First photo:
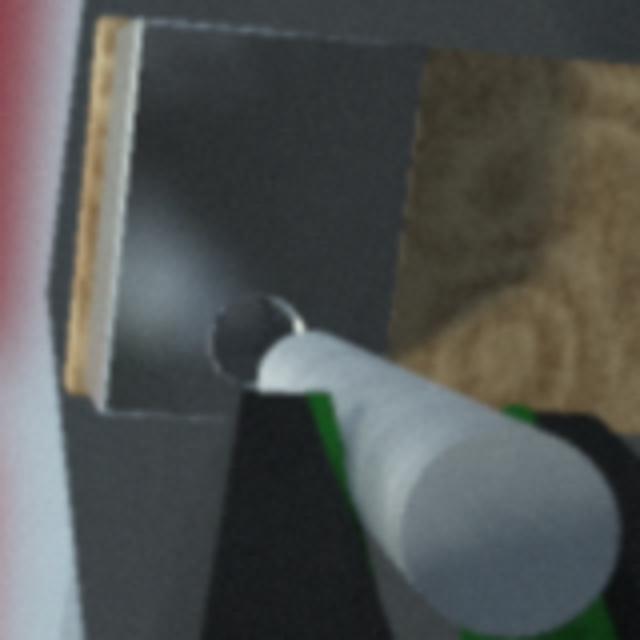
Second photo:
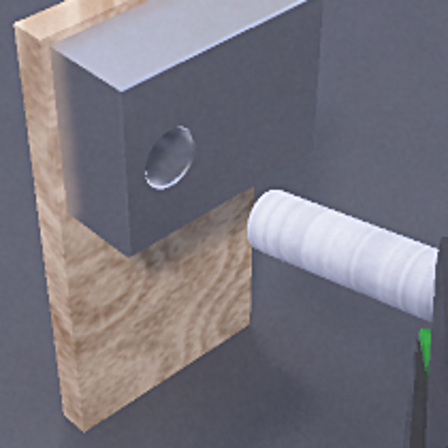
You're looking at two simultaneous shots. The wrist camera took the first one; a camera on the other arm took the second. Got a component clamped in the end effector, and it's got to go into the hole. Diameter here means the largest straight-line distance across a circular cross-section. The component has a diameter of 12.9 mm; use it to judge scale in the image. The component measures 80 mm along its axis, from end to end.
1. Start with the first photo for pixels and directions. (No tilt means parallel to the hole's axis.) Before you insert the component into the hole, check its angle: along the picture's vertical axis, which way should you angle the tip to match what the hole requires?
Up

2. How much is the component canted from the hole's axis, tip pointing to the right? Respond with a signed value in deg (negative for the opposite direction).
8.7

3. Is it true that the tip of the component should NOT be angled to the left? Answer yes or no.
no
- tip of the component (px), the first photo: (309, 382)
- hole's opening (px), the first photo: (255, 341)
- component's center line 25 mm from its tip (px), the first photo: (345, 408)
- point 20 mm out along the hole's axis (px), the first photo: (293, 366)
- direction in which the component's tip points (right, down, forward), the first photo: [0.10, -0.06, 0.99]
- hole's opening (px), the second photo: (170, 158)
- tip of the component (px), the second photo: (268, 220)
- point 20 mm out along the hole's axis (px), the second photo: (234, 200)
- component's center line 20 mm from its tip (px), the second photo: (346, 251)
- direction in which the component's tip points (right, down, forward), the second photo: [-0.73, -0.36, 0.58]
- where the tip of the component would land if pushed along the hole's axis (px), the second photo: (170, 155)
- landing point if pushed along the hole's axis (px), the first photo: (250, 341)

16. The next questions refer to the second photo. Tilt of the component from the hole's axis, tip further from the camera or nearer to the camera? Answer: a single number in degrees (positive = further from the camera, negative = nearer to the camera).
3.8
